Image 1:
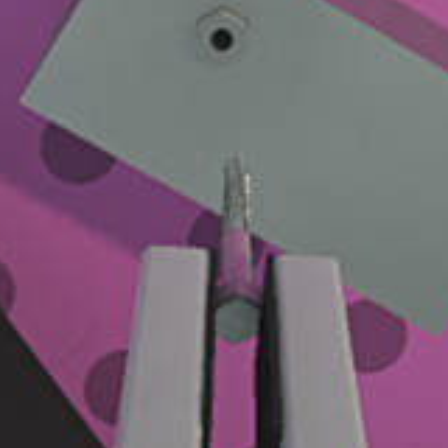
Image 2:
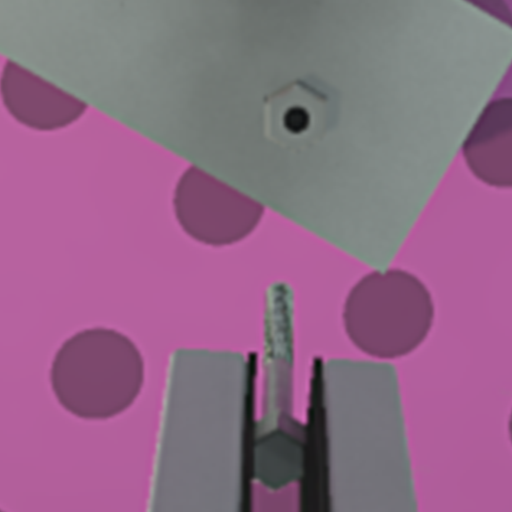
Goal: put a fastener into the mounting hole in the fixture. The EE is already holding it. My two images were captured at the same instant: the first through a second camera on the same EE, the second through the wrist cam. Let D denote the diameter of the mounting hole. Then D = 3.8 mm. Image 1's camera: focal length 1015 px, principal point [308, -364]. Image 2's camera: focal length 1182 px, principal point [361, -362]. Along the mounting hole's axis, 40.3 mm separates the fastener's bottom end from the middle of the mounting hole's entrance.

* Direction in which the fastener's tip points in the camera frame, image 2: [-0.06, 0.02, 1.00]
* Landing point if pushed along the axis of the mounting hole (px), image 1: [236, 30]

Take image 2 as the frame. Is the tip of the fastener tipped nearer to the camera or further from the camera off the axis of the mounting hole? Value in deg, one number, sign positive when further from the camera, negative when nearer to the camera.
1
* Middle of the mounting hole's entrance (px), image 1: [221, 39]
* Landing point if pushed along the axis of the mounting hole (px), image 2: [279, 131]
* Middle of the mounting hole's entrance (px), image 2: [296, 119]
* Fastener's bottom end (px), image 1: [235, 167]
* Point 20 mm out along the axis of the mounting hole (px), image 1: [219, 99]
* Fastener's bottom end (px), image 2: [279, 294]
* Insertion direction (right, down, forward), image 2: [-0.07, -0.01, 1.00]

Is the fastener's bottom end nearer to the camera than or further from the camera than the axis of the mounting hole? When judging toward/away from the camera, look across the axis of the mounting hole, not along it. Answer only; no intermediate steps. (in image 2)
Further

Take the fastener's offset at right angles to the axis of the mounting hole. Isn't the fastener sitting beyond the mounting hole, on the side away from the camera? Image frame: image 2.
Yes
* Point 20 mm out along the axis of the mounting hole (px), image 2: [298, 187]
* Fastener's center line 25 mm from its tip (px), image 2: [276, 456]
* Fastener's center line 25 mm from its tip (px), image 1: [236, 315]
